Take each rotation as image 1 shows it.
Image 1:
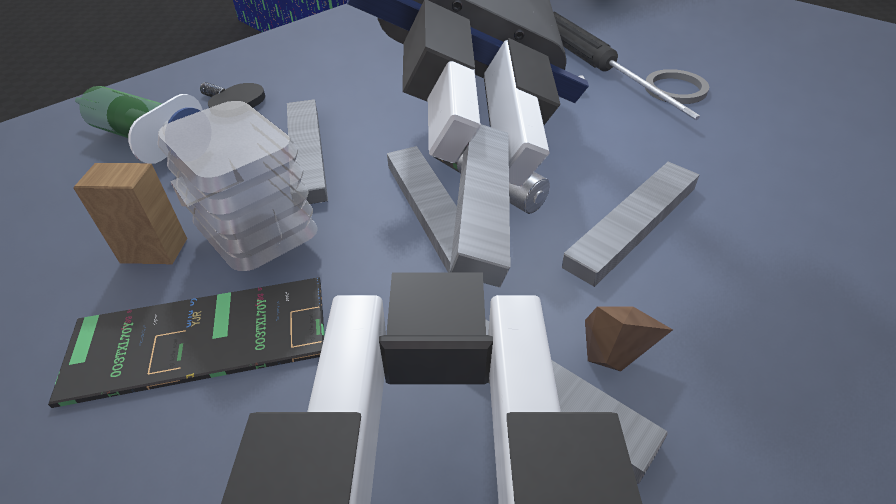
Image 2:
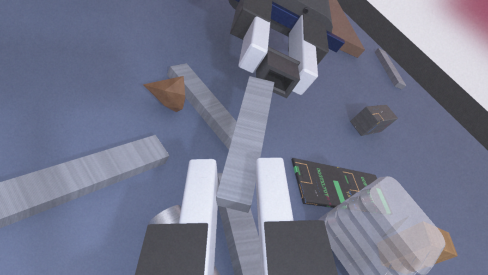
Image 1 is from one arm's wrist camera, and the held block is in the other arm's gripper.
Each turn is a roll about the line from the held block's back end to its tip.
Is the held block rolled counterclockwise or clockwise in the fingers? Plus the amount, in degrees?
9 deg counterclockwise

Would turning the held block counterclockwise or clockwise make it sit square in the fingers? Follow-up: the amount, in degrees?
9 deg clockwise
